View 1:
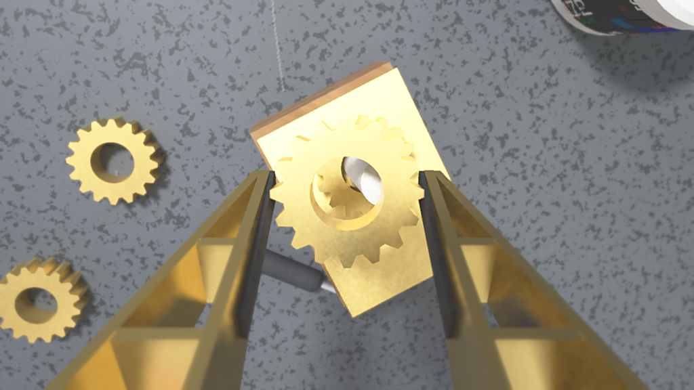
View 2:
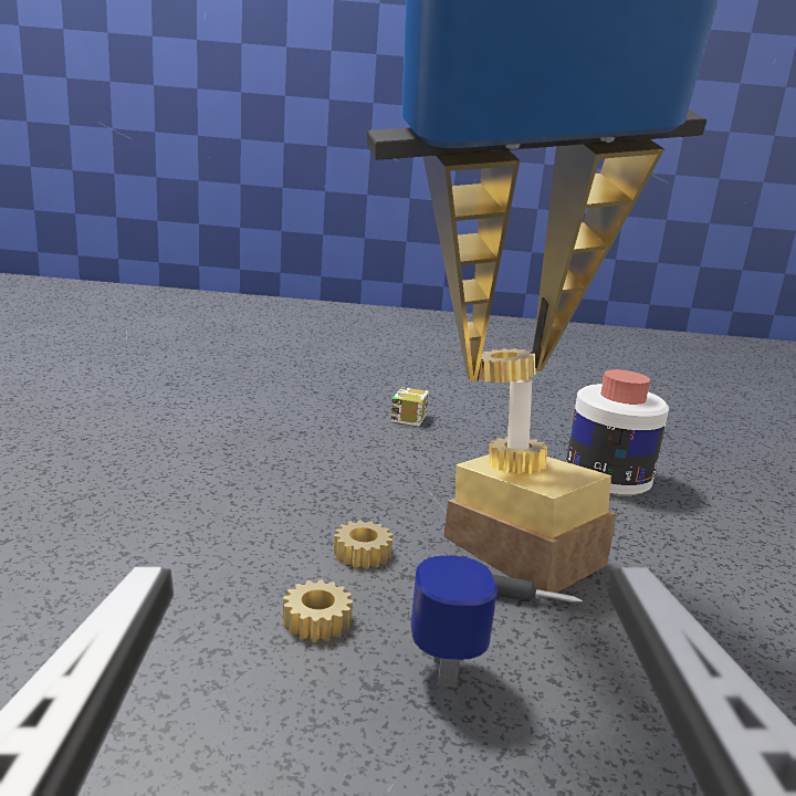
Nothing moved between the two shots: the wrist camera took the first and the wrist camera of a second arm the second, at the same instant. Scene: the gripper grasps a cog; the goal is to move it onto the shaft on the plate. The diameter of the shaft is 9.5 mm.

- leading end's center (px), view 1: (346, 186)
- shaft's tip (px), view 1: (385, 182)
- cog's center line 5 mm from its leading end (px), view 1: (346, 190)
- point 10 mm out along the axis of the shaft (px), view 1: (395, 189)
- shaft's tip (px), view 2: (521, 380)
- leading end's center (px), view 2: (505, 375)
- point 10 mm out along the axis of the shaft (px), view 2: (522, 357)
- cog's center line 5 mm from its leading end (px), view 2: (505, 364)
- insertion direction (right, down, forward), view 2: [0.00, 0.97, 0.25]
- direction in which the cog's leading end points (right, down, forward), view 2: [0.08, 0.96, 0.27]
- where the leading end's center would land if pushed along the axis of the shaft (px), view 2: (505, 381)
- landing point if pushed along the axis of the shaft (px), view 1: (345, 184)

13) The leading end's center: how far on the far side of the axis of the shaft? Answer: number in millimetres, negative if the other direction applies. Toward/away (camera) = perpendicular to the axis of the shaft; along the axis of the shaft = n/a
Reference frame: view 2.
-3.4

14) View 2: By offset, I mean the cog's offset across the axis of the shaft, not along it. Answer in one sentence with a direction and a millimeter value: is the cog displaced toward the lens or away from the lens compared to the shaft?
It is displaced 3.4 mm toward the lens.

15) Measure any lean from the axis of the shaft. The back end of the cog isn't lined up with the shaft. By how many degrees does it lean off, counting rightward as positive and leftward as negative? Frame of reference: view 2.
-4°

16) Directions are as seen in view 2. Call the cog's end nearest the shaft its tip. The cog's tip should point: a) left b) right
a

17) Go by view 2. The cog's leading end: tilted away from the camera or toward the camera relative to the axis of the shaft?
away
